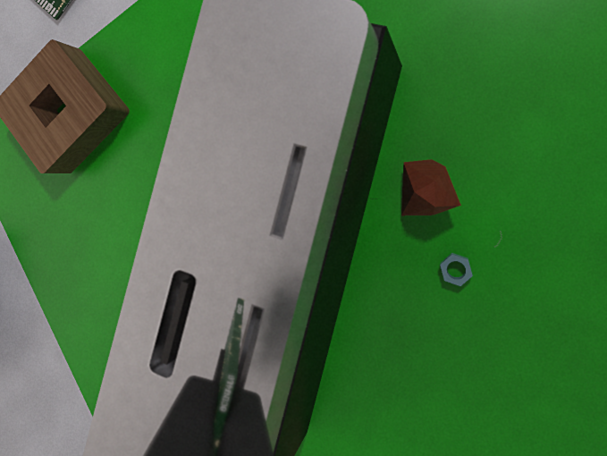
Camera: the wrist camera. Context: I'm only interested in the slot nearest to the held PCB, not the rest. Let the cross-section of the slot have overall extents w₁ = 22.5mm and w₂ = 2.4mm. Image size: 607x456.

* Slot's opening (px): (245, 353)
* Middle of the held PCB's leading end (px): (229, 344)
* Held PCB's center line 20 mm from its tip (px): (223, 379)
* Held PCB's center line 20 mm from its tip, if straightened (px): (194, 370)
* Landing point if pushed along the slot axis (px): (242, 333)
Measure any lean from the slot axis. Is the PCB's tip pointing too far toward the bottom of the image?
No
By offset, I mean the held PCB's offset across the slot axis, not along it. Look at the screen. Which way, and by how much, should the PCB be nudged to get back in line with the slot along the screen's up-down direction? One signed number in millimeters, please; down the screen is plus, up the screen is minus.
+4.5 mm
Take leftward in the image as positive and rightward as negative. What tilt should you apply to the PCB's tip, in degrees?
-17.0°
